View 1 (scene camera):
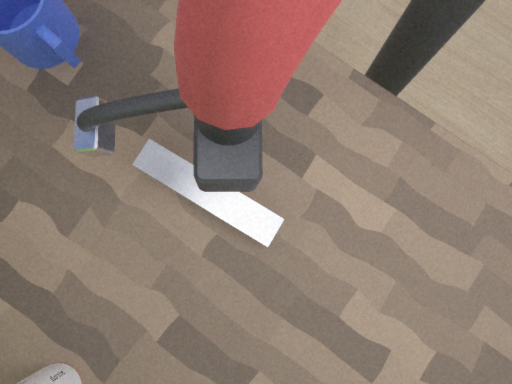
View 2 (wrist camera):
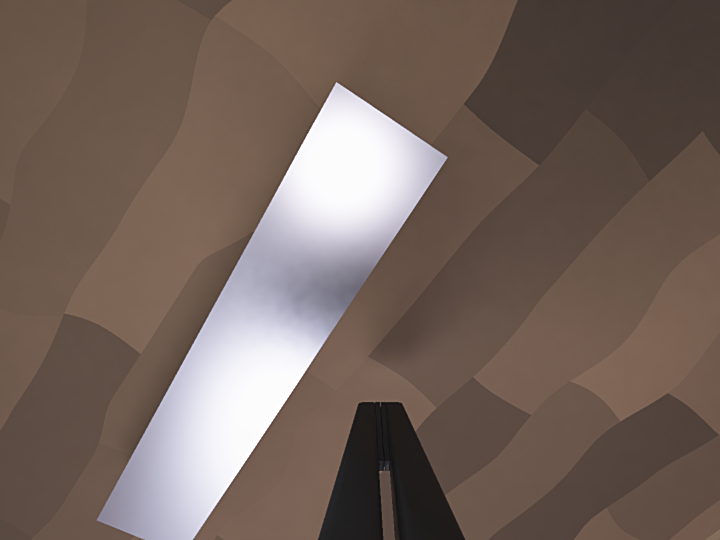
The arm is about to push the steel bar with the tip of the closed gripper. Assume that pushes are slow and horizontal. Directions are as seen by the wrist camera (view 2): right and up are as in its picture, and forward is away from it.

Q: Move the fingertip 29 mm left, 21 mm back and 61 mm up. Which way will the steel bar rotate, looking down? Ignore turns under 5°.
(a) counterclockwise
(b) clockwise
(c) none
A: a

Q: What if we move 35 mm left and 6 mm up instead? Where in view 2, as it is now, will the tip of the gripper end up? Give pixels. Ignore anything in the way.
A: [281, 388]

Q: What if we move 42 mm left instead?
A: [261, 405]

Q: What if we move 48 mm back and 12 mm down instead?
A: [390, 529]
